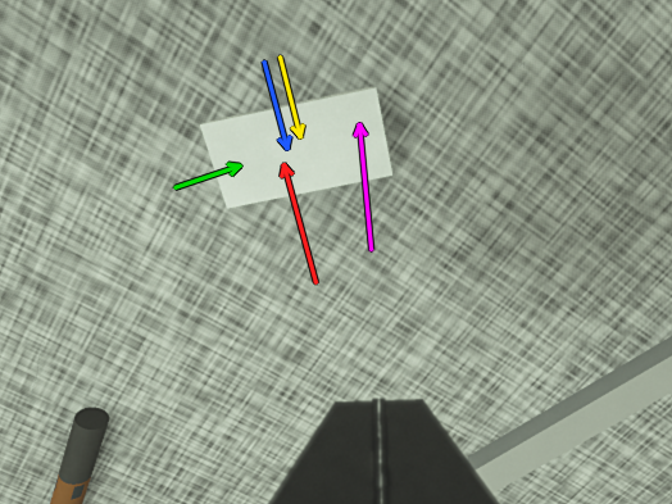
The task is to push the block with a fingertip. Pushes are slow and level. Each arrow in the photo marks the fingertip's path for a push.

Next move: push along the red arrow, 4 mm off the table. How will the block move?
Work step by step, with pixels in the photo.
The push goes from (316, 282) to (284, 165).
In the photo, it goes mostly up.
The center of mass is at (302, 146).
The push's line passes left of the center of mass.
Pushing up, left of the center of mass, turns it clockwise.
Answer: It slides, and turns clockwise by about 10° (seen from above).
